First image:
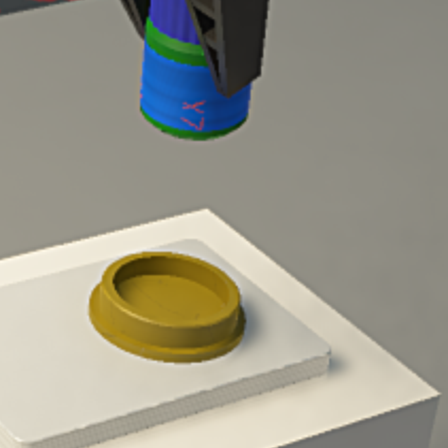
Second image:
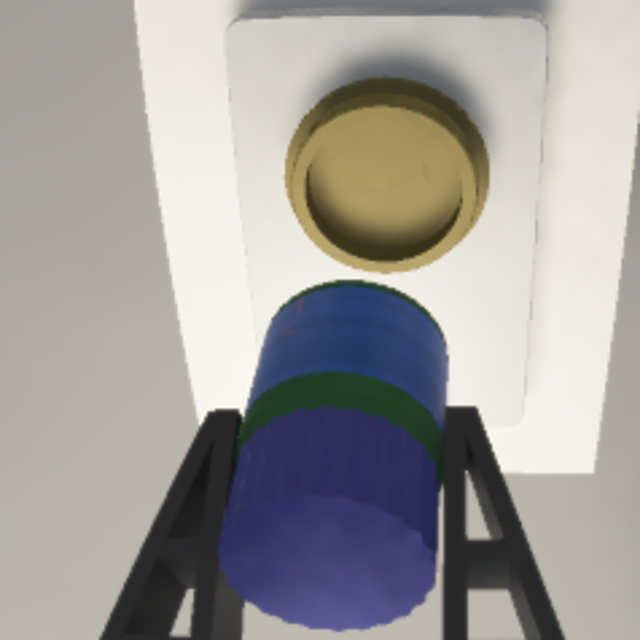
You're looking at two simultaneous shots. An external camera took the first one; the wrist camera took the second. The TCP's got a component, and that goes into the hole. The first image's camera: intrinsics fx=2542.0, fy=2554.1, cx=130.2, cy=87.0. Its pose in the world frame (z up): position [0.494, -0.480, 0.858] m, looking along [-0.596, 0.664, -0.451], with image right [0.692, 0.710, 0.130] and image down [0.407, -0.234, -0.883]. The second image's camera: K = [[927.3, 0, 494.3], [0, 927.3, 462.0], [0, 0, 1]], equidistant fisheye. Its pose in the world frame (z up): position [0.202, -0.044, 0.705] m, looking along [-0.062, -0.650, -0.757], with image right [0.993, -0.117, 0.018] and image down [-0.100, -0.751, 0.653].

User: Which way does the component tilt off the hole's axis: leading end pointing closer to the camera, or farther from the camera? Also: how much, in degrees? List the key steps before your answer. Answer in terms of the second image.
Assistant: If it were straight, the component would be seen about 34° from end-on
It's seen about 39° from end-on
Its tail end leans 39 - 34 = 5° farther from the camera, so its leading end points closer to the camera
Answer: Closer, 5°
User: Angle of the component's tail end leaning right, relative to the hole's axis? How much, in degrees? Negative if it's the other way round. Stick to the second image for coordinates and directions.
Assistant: 1
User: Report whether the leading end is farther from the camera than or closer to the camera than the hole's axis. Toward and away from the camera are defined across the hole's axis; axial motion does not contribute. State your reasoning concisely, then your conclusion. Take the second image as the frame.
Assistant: The second image: leading end at [357, 346], hole at [383, 193]
The first image: leading end at [193, 117], hole at [171, 287]
Let g be the gap along the axis, d the offset away from the second image's camera, and s the offset to the right in the second image
s ≈ 0.6 mm
In the second image it looks 19.8 mm out along the axis: 0.42 g + 0.91 d = 19.8
In the first image it looks 36.8 mm out along the axis: 0.86 g - 0.25 d - 0.45 s = 36.8
Solving: g = 43.6 mm, d = 1.6 mm
Answer: Farther
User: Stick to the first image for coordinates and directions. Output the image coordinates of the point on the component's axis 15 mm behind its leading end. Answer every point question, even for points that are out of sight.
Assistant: [198, 56]
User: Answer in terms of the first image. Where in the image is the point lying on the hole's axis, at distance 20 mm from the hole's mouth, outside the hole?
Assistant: [183, 210]
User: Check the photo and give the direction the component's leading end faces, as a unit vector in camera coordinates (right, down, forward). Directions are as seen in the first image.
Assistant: [-0.07, 0.87, 0.50]
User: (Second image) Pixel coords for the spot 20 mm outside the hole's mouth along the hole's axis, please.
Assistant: [371, 248]
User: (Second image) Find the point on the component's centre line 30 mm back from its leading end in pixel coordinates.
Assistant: [331, 525]
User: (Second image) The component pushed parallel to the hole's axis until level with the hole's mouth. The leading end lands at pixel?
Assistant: [384, 202]
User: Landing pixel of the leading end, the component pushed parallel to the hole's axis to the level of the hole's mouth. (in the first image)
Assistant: [165, 289]
